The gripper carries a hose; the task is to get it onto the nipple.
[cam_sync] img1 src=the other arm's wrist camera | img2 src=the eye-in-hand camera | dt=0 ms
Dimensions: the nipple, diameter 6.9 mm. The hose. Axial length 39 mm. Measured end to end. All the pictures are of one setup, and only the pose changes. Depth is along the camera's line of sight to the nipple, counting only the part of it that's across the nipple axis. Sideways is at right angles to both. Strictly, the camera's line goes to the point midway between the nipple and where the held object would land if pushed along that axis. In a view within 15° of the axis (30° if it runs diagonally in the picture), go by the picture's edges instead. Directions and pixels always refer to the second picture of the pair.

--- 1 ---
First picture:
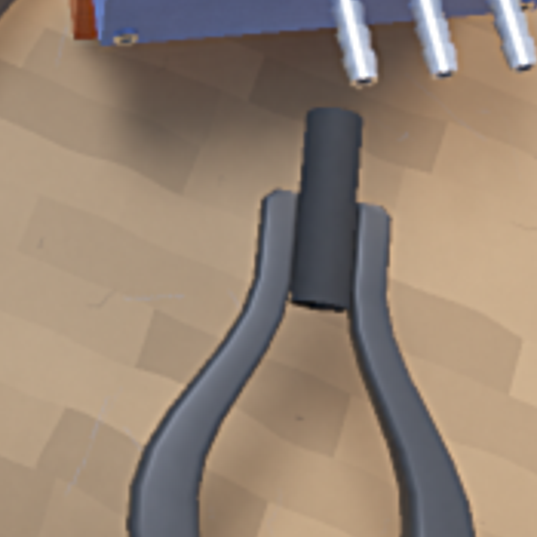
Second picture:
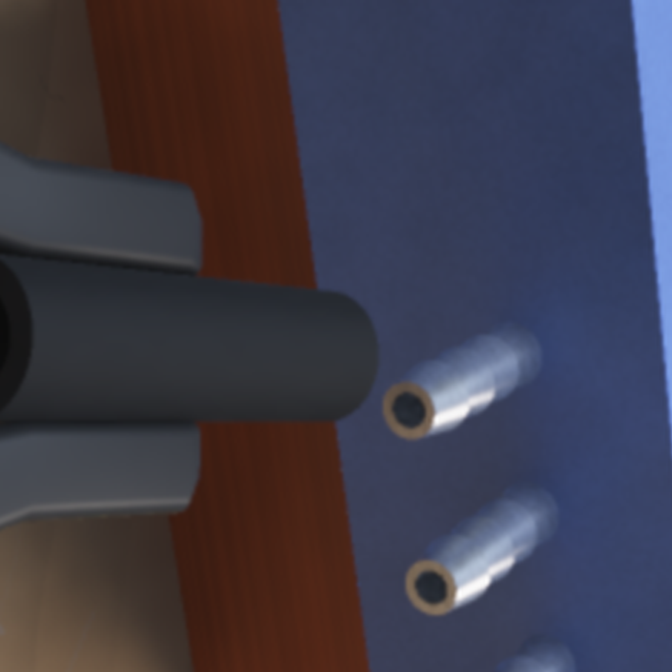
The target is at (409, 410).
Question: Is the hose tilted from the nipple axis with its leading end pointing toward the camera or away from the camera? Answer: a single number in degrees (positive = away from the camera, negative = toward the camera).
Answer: -2
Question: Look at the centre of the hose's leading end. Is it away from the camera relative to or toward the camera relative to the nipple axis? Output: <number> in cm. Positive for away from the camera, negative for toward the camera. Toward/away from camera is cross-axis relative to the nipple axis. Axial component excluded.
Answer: 0.20
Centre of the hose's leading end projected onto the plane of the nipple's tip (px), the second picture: (355, 344)
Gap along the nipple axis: 0.50 cm

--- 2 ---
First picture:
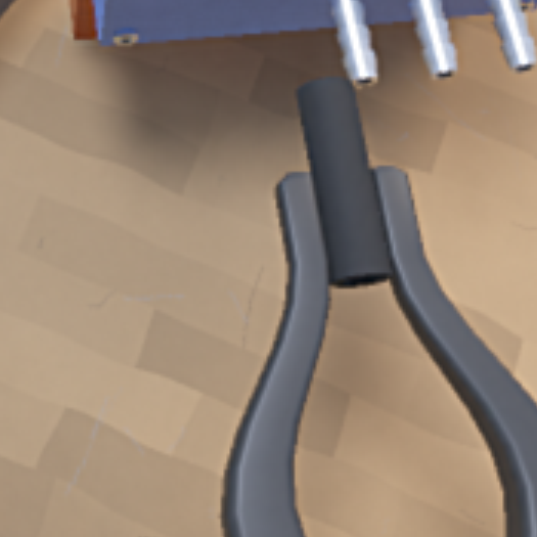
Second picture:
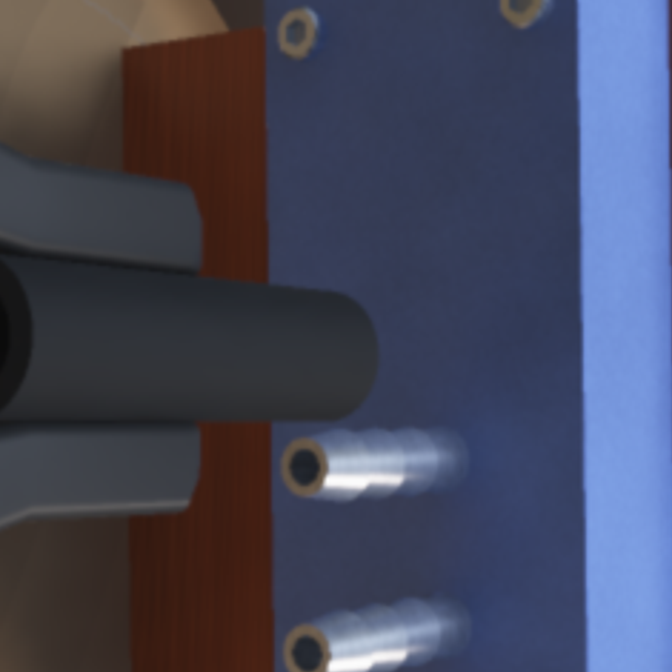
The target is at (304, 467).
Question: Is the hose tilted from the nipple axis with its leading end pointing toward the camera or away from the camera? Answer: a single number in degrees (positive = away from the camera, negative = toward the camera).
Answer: -2
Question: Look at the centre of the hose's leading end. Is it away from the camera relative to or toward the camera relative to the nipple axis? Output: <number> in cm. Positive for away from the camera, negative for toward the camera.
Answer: -0.45
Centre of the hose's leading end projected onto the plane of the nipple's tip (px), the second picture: (344, 357)
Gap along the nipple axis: 0.25 cm

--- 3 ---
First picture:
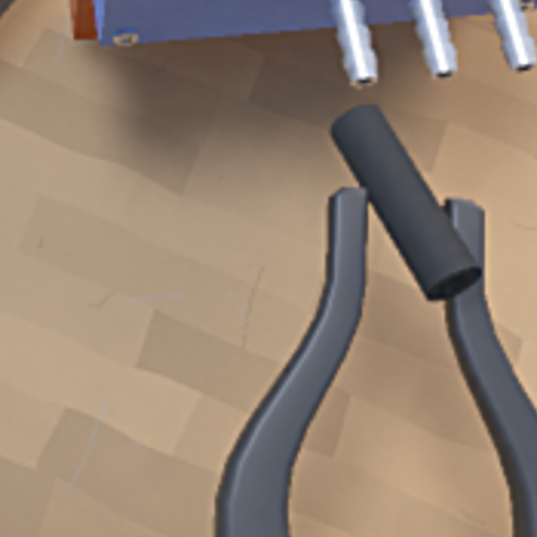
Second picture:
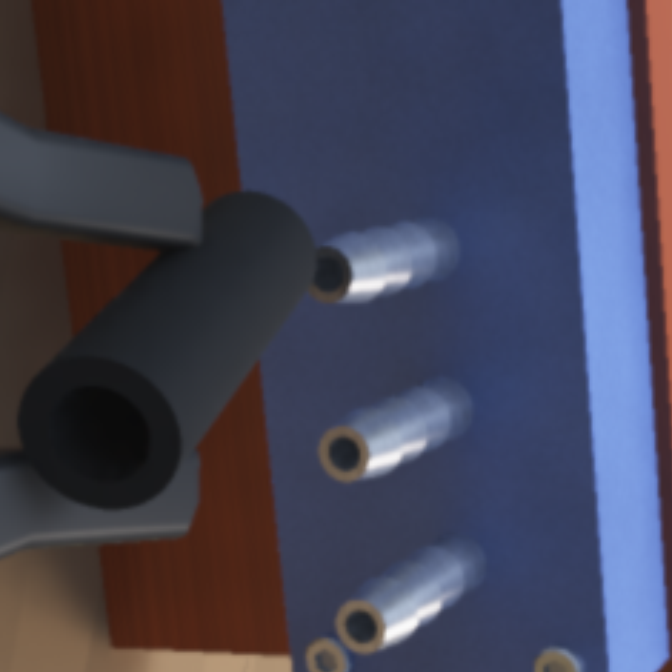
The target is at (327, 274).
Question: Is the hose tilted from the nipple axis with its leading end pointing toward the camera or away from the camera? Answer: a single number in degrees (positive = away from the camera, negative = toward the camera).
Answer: 10
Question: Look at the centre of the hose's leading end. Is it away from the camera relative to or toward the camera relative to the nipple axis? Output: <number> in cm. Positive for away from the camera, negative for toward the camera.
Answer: 0.28
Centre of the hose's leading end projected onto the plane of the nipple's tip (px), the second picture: (292, 244)
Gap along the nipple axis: 0.73 cm

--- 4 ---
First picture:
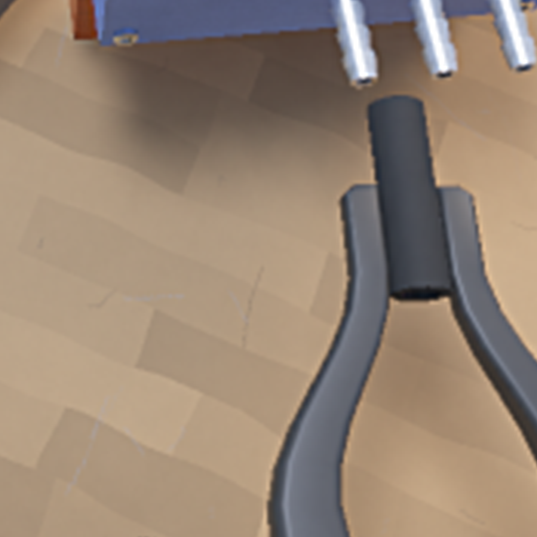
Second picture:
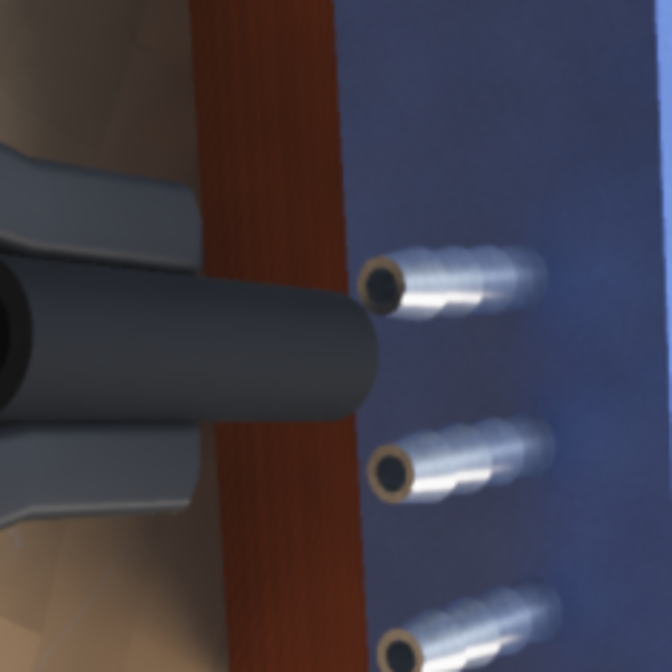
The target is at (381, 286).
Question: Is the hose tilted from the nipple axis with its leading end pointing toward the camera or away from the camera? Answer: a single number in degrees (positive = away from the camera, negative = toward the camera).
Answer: 1
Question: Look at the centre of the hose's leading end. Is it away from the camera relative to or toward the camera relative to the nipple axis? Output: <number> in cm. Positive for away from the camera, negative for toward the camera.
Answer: 0.28
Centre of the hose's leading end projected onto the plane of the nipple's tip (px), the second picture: (362, 352)
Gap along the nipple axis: 0.50 cm

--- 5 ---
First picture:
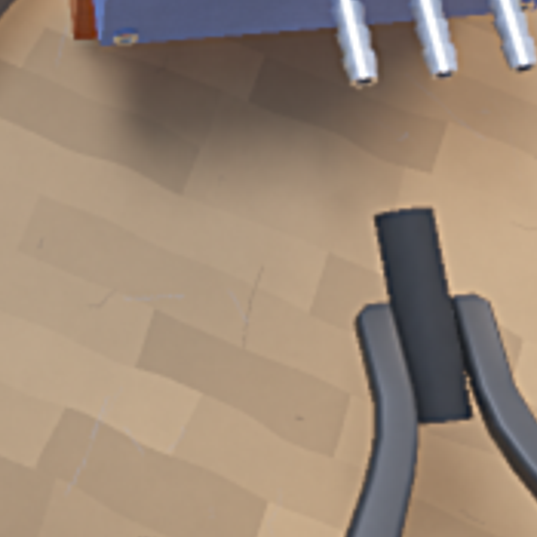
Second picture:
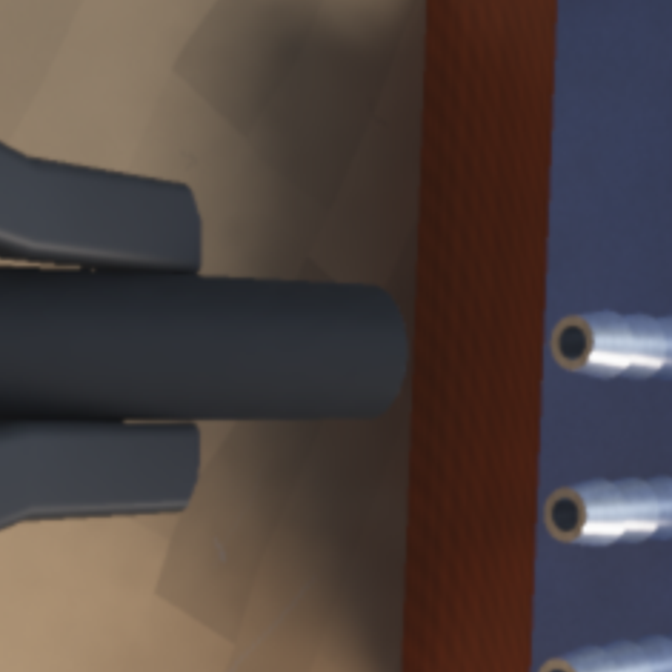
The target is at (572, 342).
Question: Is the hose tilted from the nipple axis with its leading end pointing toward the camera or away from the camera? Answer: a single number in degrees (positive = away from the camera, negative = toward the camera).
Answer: -12
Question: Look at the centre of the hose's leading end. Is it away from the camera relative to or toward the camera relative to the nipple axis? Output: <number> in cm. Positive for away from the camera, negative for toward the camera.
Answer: 0.07
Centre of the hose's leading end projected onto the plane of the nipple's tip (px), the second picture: (565, 360)
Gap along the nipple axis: 2.79 cm

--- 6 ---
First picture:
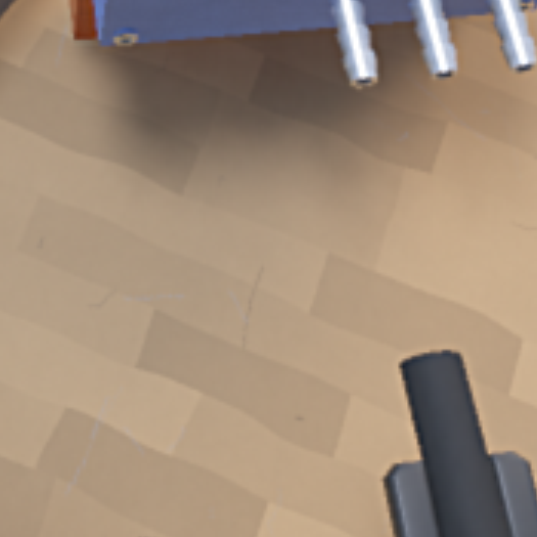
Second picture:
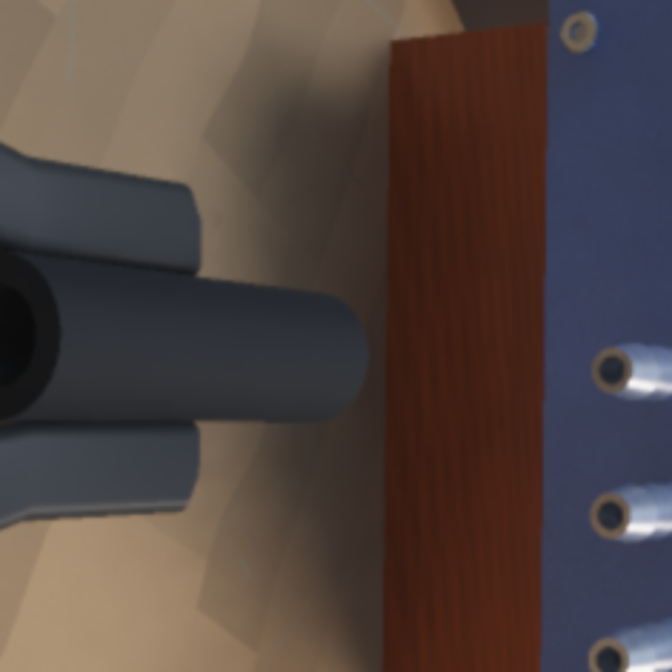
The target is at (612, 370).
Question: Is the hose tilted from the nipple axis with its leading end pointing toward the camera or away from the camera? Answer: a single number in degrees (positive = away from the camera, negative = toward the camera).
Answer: 3
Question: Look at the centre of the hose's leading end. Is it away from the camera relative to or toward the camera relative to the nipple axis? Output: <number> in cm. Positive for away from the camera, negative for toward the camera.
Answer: 0.16
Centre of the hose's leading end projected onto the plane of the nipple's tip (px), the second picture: (599, 374)
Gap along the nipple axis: 5.62 cm
